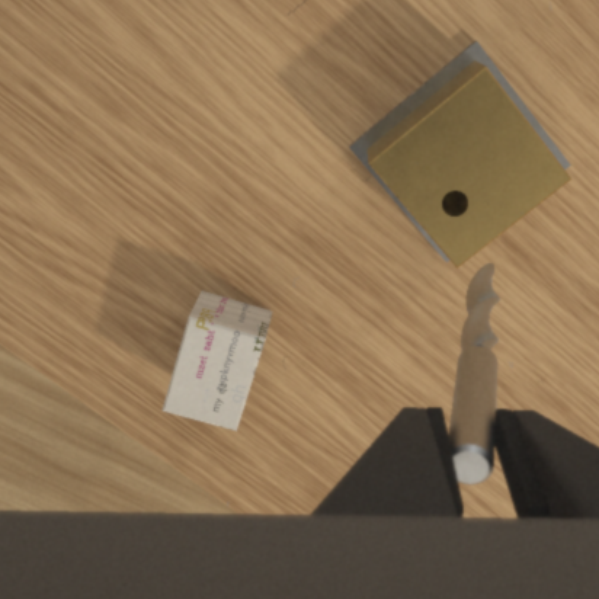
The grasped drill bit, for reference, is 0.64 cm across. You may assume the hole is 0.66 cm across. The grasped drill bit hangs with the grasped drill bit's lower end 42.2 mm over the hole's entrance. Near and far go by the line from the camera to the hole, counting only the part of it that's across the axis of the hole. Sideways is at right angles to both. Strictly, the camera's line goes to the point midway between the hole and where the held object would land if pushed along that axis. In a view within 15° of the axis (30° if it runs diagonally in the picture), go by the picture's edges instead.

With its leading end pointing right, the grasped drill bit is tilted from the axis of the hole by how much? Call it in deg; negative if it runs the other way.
12
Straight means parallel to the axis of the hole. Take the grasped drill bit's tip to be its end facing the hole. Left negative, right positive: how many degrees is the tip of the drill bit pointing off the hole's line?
12°
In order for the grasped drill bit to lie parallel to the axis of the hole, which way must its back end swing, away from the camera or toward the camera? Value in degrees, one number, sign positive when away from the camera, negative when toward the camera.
0
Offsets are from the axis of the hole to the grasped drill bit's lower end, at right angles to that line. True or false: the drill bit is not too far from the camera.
False
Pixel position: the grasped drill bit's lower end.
[484, 276]
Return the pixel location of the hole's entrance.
[455, 203]
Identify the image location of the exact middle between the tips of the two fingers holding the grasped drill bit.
[467, 422]
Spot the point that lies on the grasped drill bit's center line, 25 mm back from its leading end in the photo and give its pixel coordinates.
[480, 335]
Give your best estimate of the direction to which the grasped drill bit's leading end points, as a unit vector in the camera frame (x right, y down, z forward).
[0.13, -0.39, 0.91]
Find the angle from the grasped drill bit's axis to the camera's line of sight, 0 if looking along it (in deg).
24
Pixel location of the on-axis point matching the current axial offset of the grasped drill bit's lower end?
[480, 256]
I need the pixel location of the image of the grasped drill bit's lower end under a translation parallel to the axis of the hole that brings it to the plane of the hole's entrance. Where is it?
[458, 220]
